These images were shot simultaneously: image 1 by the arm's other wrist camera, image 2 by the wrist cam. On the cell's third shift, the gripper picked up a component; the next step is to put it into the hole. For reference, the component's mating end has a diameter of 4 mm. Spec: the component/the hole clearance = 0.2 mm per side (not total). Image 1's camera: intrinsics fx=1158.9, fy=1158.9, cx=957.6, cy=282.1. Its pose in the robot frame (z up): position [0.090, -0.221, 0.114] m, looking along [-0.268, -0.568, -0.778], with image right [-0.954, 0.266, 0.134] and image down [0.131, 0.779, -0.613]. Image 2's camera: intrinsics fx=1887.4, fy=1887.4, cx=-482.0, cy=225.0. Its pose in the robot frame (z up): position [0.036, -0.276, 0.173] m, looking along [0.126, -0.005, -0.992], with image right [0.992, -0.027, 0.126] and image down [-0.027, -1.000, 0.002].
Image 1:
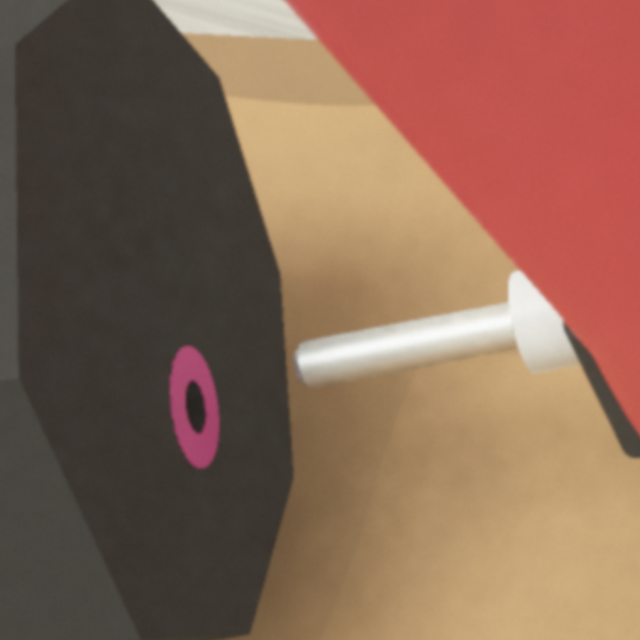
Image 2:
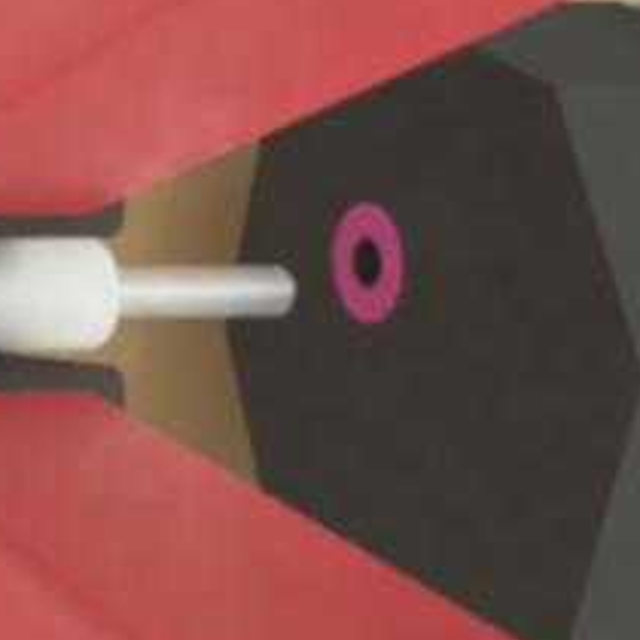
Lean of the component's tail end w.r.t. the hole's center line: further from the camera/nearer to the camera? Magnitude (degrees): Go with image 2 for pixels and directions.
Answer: 8° nearer
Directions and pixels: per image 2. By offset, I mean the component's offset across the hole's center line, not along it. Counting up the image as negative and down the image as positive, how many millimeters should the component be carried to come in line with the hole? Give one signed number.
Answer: -2.1 mm
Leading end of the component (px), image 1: (302, 366)
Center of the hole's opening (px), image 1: (195, 407)
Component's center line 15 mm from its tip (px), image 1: (488, 330)
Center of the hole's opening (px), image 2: (367, 262)
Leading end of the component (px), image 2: (283, 290)
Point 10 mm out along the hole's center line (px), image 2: (253, 266)
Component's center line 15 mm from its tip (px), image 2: (121, 292)
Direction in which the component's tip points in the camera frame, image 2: [0.97, 0.00, 0.26]
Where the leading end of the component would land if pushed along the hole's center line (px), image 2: (372, 287)
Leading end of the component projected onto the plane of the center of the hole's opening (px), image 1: (194, 381)
